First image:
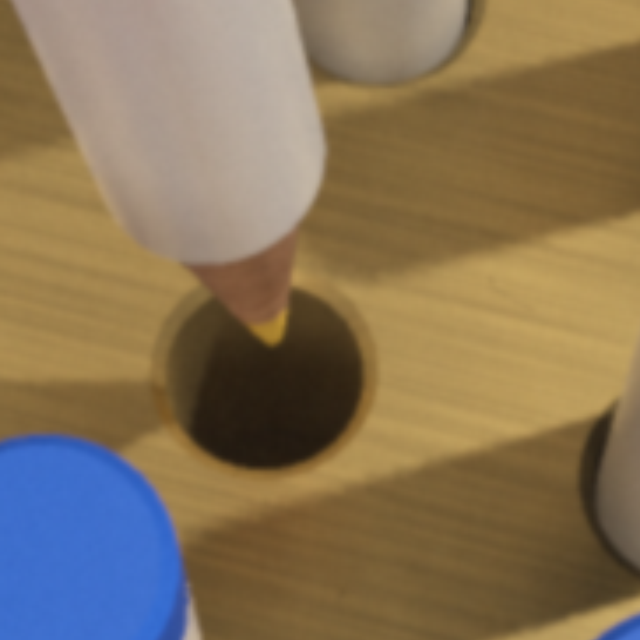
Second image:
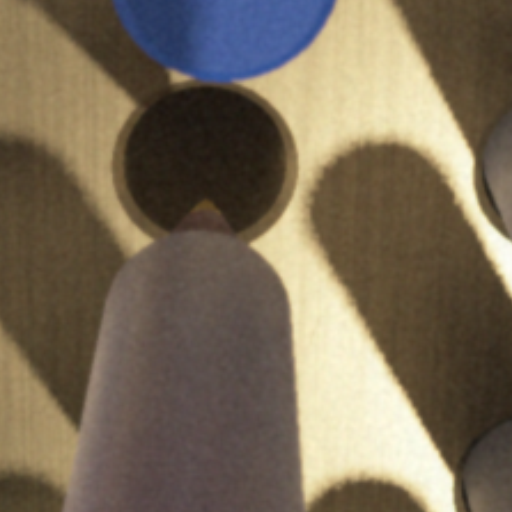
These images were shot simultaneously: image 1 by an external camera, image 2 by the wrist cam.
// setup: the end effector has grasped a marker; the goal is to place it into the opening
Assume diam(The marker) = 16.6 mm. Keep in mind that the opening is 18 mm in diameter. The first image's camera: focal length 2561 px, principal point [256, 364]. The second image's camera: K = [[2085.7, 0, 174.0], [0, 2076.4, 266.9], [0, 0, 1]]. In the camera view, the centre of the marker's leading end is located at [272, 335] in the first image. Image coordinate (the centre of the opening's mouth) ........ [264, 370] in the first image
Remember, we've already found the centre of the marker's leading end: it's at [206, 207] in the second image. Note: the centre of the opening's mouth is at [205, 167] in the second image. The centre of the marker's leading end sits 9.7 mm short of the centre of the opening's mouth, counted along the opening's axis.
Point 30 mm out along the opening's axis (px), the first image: [250, 238]
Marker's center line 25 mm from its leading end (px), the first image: [233, 222]
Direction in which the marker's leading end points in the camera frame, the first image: [0.13, 0.34, 0.93]
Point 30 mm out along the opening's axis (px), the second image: [209, 270]
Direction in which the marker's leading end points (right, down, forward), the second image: [0.03, -0.30, 0.95]
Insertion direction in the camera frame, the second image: [0.00, -0.37, 0.93]
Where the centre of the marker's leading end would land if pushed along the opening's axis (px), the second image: [204, 177]
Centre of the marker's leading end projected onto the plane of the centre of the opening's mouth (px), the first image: [275, 373]
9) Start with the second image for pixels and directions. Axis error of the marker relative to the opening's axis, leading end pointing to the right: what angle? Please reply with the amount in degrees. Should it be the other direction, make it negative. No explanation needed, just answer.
2
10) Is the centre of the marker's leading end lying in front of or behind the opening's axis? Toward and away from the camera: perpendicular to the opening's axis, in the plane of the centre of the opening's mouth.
Behind
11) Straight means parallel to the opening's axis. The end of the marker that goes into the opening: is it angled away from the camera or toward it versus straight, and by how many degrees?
Away from the camera, 5°
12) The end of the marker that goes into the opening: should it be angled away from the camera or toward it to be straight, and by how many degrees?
Toward the camera, 5°
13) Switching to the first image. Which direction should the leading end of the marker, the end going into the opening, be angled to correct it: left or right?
left
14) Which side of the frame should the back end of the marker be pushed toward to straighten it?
Right
